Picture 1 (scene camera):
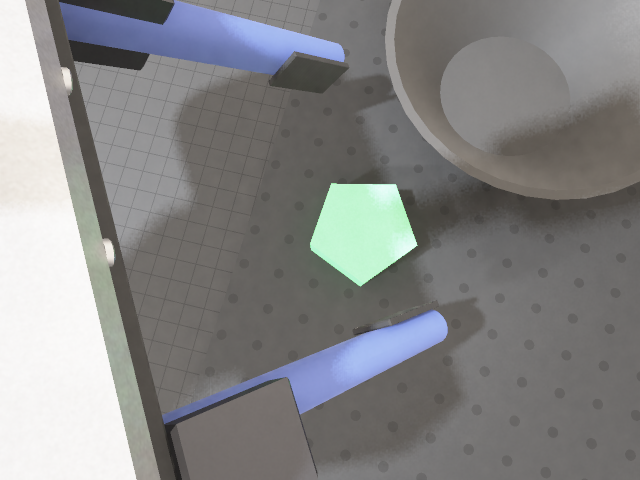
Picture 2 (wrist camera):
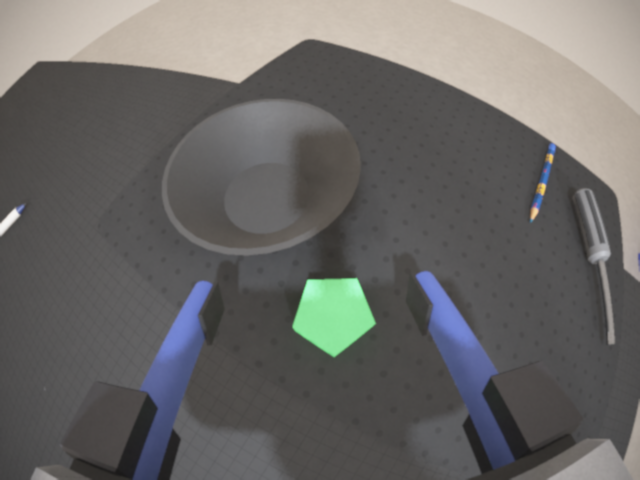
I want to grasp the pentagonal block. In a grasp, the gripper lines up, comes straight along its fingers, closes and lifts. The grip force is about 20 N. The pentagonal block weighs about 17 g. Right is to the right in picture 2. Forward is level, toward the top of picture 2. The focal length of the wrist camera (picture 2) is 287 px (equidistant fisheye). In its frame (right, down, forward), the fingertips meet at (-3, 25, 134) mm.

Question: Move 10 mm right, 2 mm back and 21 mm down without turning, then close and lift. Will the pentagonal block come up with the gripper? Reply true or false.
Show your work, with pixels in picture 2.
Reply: Open fingertips: (250, 308) and (414, 300)
Their height above the table: 13 mm
Way in: clear.
The fingers overlap it by 14 mm from their tips.
Width at the pads: 42 mm
Once gripped, the pads press on it head-on.
Weight: about 17 g
Center of mass: (333, 315)
The pads can hold that.
Answer: true

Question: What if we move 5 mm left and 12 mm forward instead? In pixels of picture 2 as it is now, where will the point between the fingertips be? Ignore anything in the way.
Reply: (303, 270)

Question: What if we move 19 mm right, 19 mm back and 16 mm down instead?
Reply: (353, 336)

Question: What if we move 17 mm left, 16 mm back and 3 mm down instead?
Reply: (277, 327)

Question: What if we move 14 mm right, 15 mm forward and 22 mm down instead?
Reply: (340, 277)

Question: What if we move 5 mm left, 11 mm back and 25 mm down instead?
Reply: (305, 324)

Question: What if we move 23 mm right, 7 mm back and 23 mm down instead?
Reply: (356, 315)
